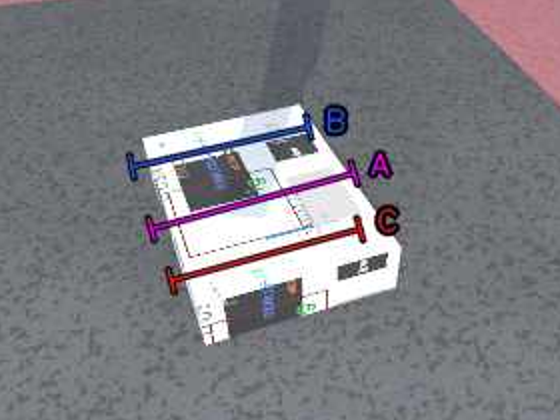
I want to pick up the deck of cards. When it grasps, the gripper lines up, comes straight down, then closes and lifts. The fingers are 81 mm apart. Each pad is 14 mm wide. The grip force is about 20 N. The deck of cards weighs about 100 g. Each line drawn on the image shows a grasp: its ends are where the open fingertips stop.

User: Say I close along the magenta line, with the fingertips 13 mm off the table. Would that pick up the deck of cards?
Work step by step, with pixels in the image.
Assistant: Open fingertips: (151, 229) and (354, 173)
Way in: clear.
The fingers overlap it by 6 mm from their tips.
Width at the pads: 68 mm
Once gripped, the pads press on it head-on.
Weight: about 100 g
Center of mass: (259, 207), 1 mm horizontally from the middle of where it's gripped
The pads can hold that.
Answer: Yes
